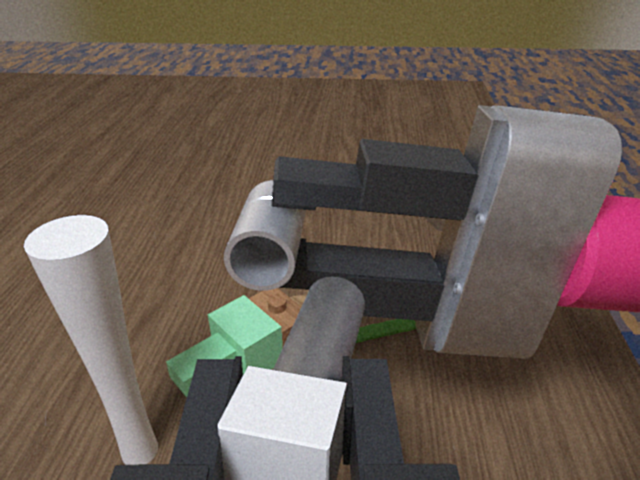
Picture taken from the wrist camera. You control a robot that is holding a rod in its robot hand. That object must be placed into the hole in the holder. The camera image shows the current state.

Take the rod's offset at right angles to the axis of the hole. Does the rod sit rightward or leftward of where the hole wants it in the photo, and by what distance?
Rightward, 30.1 mm
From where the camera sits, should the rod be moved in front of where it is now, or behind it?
in front
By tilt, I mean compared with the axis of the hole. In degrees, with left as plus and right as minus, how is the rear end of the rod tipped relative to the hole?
+9.1°
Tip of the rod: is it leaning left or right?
Right.
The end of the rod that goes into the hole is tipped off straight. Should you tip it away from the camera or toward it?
toward
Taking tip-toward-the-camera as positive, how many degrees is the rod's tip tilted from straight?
-2.3 degrees
